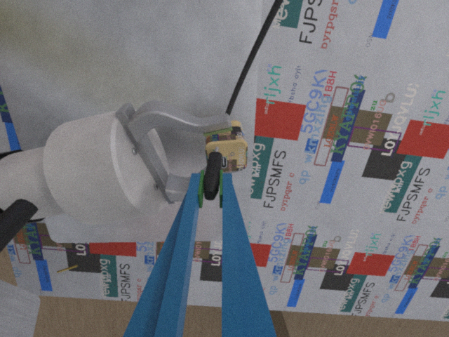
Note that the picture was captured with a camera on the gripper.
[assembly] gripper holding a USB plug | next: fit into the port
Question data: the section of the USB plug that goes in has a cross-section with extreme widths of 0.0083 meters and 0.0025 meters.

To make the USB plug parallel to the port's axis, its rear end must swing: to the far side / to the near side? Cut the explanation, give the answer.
Near side

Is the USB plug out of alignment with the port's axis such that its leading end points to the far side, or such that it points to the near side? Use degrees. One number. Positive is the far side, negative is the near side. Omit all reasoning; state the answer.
-6

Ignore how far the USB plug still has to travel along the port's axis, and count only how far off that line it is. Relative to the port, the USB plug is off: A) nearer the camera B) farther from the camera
A
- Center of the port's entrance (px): (223, 162)
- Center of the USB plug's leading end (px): (217, 151)
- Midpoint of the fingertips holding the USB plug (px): (212, 176)
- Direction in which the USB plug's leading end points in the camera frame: [0.09, -0.72, 0.69]
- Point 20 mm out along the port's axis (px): (226, 181)
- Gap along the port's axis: 2.2 mm
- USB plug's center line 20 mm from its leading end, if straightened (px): (218, 171)
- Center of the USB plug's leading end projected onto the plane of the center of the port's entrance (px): (217, 149)
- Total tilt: 11°
